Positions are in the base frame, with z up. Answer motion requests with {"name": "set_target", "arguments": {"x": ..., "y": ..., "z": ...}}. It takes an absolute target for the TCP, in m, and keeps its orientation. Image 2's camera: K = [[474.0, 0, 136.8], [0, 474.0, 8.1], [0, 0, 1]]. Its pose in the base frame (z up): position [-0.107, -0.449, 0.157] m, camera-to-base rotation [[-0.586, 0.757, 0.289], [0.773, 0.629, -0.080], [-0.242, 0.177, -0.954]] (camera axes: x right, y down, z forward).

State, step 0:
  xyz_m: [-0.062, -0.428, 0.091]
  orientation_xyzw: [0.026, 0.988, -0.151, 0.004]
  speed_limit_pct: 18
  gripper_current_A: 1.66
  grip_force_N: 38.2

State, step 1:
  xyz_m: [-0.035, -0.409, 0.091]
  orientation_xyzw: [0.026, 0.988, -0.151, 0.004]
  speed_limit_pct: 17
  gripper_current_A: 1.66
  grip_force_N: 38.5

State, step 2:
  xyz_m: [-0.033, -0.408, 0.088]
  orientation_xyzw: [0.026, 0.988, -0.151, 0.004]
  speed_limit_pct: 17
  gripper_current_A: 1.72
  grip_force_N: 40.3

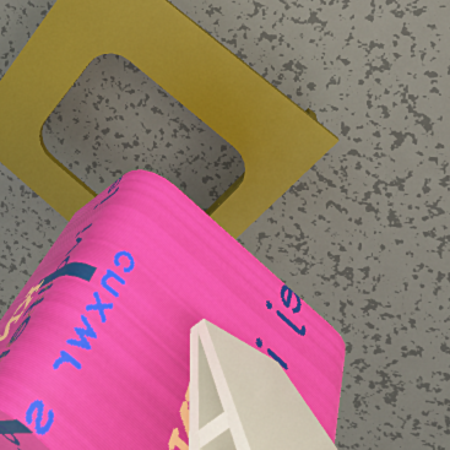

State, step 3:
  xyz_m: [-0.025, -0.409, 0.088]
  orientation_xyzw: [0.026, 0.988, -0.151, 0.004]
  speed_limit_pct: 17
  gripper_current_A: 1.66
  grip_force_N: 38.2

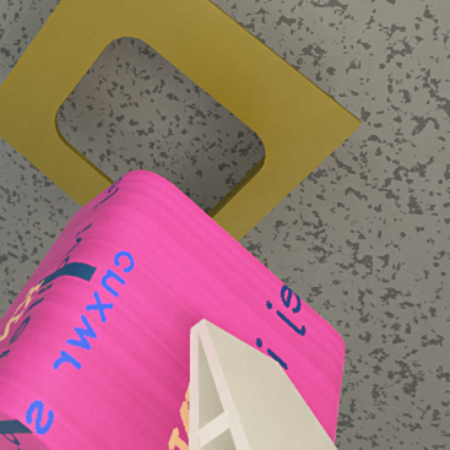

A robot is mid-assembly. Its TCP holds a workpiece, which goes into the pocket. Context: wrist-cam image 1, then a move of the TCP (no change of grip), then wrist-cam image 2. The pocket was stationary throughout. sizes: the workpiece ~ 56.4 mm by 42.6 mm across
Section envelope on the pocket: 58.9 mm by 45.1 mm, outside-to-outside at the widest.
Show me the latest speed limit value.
17%
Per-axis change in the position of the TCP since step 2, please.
[0.008, -0.001, 0.000]
